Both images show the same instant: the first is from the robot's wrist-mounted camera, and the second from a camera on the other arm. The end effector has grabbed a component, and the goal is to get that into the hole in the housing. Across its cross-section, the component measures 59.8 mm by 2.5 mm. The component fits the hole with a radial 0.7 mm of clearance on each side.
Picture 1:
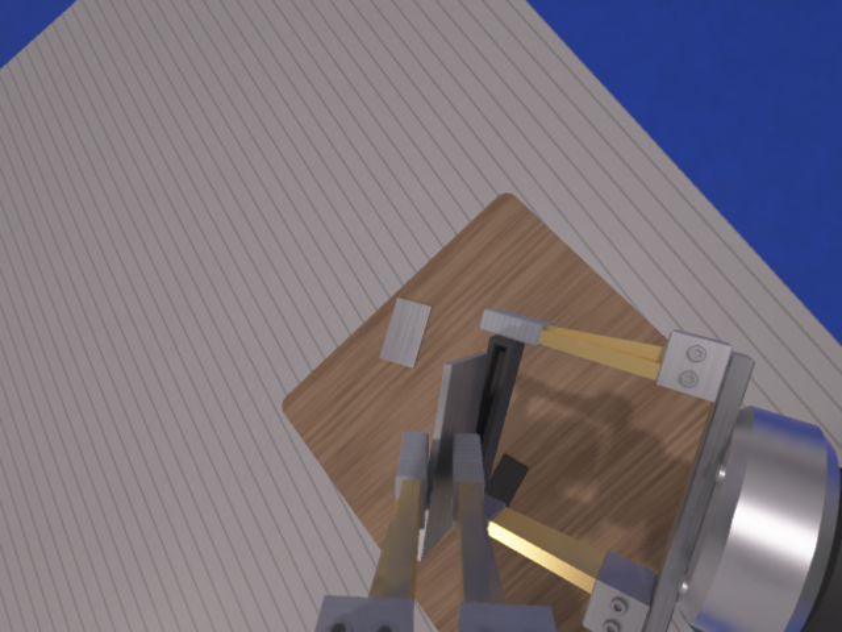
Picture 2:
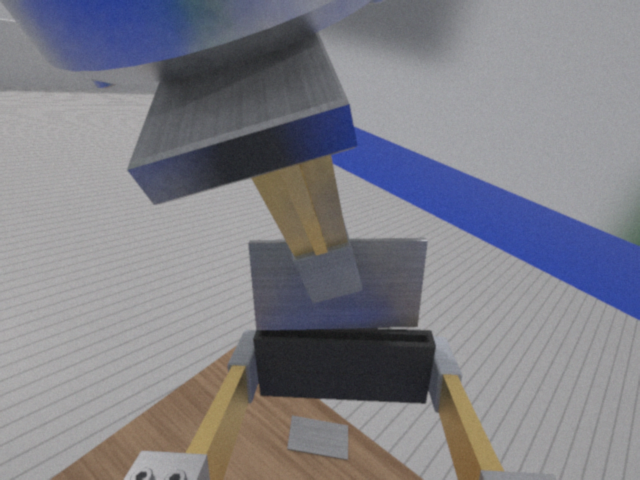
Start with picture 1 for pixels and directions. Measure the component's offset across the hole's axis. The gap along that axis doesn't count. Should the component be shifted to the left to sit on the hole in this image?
No
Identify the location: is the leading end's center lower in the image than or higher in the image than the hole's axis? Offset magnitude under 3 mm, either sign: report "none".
none
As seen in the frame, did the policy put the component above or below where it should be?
Below
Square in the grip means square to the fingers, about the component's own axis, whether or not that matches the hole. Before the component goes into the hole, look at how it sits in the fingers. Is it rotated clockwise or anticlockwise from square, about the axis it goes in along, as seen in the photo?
It's rotated clockwise from square.
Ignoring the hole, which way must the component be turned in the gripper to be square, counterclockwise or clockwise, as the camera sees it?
It must be turned counterclockwise in the gripper.
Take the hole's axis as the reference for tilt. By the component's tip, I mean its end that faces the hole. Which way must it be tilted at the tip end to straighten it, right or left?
left
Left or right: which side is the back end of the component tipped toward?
Left
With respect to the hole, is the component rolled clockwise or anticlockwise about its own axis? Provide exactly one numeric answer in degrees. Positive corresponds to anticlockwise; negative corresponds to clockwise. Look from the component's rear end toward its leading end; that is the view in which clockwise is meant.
5
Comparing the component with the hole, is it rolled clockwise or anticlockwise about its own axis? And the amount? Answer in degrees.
anticlockwise, 5 degrees
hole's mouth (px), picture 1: (479, 428)
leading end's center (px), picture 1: (471, 434)
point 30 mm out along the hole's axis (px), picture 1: (455, 454)
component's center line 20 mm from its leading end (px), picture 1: (451, 449)
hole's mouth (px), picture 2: (343, 334)
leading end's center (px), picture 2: (337, 326)
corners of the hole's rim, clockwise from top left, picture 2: (262, 327), (426, 333), (428, 341), (260, 335)
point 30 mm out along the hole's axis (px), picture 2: (344, 265)
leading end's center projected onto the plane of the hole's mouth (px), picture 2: (337, 330)
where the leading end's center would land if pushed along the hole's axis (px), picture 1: (473, 432)
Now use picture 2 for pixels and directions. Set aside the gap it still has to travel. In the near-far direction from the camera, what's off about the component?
It's too far from the camera.
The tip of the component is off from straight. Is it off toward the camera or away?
toward
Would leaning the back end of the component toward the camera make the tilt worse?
No
